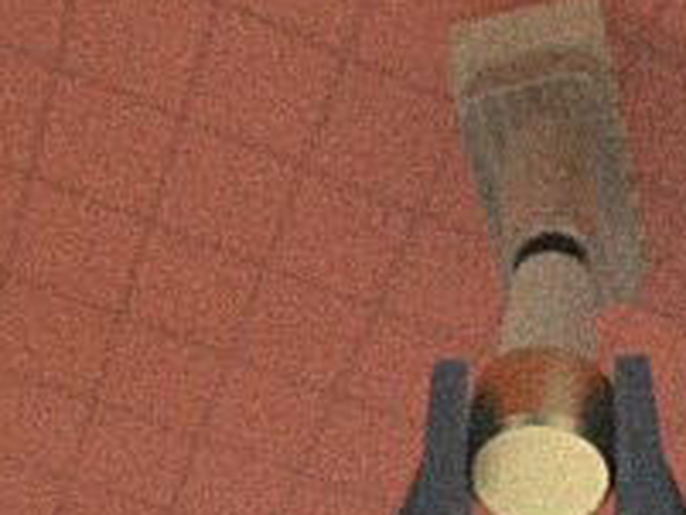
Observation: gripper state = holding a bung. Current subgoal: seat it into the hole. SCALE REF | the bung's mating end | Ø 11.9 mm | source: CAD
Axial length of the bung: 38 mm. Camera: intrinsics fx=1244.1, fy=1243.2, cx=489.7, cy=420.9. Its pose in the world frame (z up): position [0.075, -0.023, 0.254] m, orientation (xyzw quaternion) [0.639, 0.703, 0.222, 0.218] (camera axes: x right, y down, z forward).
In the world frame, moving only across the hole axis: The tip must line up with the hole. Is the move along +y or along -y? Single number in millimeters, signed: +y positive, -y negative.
+2.2
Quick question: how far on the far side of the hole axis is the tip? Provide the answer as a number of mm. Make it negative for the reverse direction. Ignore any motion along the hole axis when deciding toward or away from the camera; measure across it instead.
-13.9
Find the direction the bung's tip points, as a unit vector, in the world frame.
[-0.06, 0.04, -1.00]
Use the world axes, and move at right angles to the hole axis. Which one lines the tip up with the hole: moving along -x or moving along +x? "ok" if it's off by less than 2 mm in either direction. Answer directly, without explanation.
+x
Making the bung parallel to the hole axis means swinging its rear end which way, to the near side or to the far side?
near side
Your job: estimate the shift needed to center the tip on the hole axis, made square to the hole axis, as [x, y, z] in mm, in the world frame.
[13.8, 2.2, 0.0]
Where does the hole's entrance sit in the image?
[551, 266]
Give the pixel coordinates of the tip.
[551, 285]
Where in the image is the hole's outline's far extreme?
[552, 299]
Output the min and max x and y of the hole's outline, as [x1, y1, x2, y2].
[512, 232, 590, 299]
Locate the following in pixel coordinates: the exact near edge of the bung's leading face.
[549, 252]
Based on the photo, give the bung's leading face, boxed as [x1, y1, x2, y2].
[513, 253, 588, 316]
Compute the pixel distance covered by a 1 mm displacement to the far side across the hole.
5.6
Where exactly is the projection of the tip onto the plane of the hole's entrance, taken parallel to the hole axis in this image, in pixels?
[547, 185]
